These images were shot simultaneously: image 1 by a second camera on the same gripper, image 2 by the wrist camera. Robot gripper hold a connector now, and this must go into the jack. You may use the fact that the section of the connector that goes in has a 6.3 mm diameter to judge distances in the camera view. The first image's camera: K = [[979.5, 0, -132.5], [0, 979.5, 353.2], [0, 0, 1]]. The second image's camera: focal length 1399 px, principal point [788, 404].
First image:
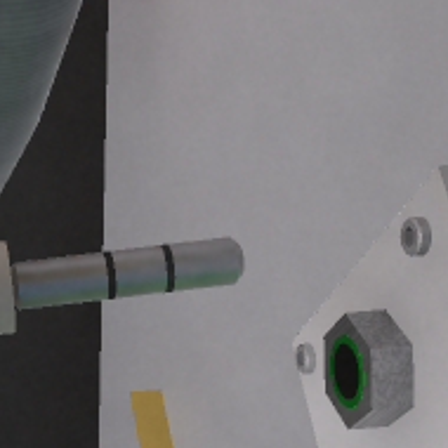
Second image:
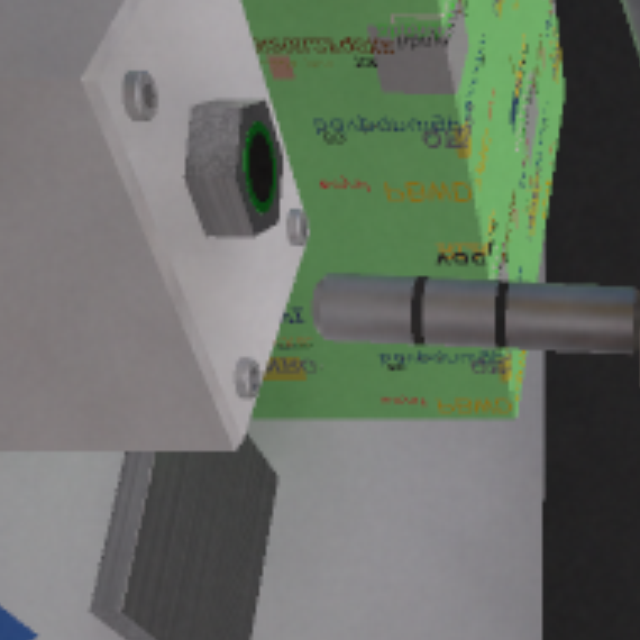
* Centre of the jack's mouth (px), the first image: [346, 371]
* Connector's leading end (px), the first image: [238, 259]
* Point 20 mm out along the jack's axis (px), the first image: [181, 384]
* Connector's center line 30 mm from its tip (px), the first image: [9, 287]
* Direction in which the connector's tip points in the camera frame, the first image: [0.99, -0.11, -0.10]
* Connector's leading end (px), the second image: [318, 306]
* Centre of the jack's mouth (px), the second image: [260, 167]
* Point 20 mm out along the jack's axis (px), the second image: [463, 169]
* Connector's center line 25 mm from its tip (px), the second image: [590, 319]
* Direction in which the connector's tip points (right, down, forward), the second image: [-1.00, -0.04, -0.08]
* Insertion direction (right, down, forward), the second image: [-1.00, 0.00, -0.03]
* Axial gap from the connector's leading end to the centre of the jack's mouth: 8.8 mm
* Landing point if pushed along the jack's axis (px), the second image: [221, 305]
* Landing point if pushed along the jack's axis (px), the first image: [306, 254]
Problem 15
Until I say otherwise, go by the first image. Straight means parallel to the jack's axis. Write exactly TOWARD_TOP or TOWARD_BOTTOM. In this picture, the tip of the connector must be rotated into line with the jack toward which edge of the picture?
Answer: TOWARD_BOTTOM
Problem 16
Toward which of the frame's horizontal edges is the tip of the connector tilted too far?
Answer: Toward the top edge
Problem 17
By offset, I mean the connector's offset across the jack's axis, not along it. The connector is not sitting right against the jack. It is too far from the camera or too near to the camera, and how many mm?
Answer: Too far from the camera, by 8.9 mm.
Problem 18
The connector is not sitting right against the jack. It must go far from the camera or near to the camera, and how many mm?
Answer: Near to the camera, by 8.9 mm.
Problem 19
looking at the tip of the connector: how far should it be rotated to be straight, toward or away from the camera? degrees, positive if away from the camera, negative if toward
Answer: +3°
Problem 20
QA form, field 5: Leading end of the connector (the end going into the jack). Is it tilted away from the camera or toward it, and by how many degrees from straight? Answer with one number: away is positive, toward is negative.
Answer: -3°
